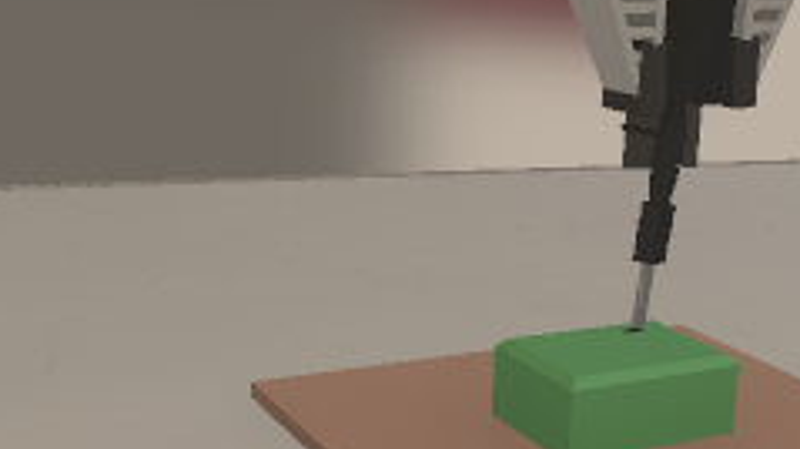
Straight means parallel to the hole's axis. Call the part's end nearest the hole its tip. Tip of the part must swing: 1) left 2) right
2
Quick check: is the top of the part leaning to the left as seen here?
No.
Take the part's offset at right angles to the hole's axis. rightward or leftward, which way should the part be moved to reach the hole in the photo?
leftward
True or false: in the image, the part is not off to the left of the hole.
True
